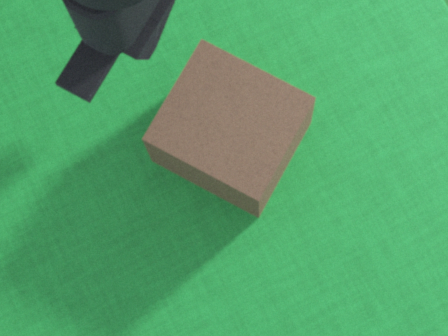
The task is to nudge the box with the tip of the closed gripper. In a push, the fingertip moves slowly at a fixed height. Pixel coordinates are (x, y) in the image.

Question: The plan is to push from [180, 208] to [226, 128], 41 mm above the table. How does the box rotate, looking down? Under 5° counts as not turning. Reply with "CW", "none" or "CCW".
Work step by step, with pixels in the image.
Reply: In the image, it goes mostly up.
The center of mass is at [230, 130]. Projected to the push's height, it's at [230, 124].
The push's line passes through the center of mass.
Pushing up, through the center of mass, slides it with almost no turn.
Answer: none
